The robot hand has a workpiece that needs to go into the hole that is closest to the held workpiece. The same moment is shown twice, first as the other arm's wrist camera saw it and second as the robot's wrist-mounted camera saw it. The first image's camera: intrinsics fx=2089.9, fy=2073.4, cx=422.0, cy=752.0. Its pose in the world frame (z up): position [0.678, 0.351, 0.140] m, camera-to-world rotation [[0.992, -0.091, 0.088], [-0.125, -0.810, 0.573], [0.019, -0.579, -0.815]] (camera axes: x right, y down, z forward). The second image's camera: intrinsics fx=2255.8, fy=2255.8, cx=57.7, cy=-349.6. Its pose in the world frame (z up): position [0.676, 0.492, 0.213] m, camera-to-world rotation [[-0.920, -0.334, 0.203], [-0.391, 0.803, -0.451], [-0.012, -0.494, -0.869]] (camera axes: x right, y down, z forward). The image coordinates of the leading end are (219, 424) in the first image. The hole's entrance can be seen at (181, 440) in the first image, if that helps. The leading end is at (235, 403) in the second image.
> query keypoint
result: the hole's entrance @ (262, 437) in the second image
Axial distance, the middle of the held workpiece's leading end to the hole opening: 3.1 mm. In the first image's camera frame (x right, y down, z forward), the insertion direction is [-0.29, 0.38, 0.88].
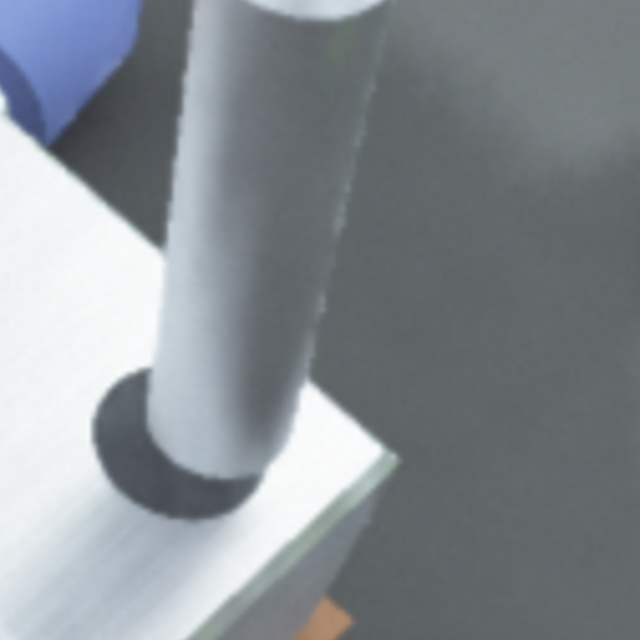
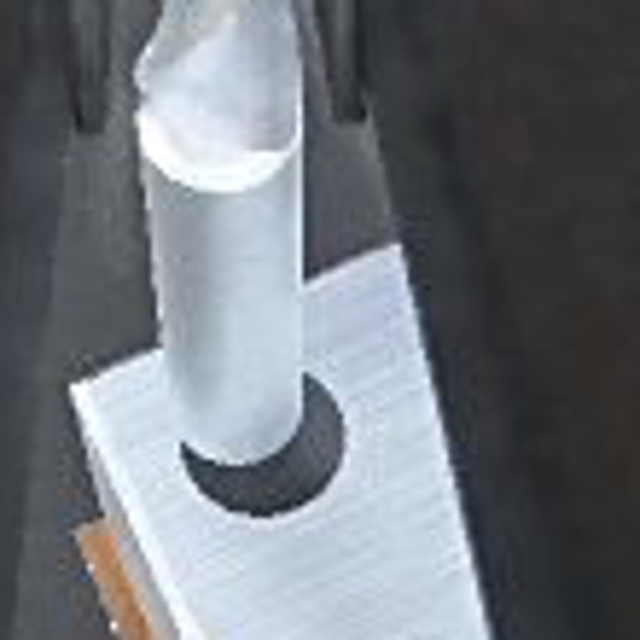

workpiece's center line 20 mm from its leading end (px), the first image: (252, 236)
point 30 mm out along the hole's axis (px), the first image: (279, 179)
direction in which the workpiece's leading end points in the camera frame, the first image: [-0.19, 0.44, 0.88]
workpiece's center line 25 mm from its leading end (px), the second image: (227, 251)
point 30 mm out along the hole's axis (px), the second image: (225, 215)
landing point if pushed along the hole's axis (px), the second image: (239, 424)
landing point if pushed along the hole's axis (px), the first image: (210, 447)
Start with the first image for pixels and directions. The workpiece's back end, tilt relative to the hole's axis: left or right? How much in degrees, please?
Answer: 7° left
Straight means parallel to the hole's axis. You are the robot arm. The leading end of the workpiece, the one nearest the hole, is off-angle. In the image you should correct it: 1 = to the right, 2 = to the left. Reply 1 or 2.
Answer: 2
